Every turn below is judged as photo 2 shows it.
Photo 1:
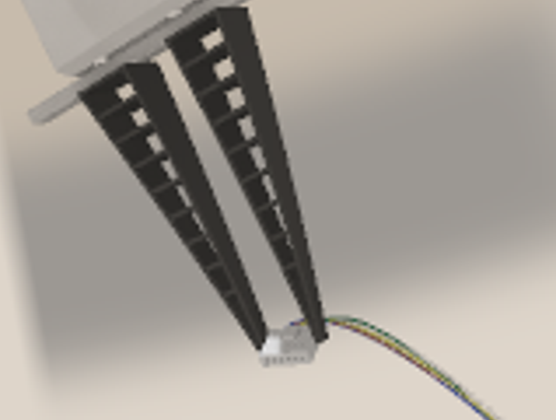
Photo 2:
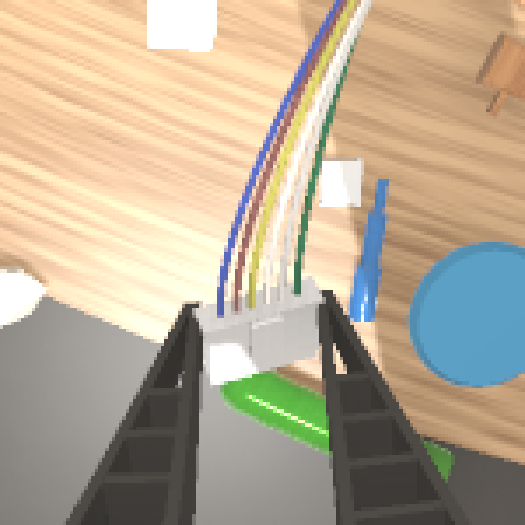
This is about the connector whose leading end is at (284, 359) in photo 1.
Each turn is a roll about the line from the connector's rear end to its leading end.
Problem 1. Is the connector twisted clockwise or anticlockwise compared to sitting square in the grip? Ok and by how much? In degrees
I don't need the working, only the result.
anticlockwise, 16.3°

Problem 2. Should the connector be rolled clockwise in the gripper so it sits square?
yes
